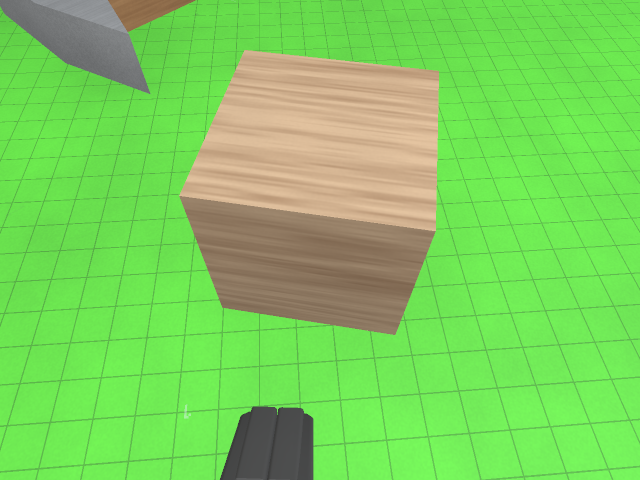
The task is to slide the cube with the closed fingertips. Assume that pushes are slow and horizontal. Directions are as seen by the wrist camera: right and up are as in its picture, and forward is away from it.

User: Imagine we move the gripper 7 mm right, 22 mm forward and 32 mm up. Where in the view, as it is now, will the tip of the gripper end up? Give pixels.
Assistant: [308, 280]

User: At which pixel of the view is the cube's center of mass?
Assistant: [322, 197]

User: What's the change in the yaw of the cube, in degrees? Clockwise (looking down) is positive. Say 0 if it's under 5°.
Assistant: 0

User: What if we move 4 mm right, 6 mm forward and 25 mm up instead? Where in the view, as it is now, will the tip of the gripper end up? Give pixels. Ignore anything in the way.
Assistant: [296, 313]
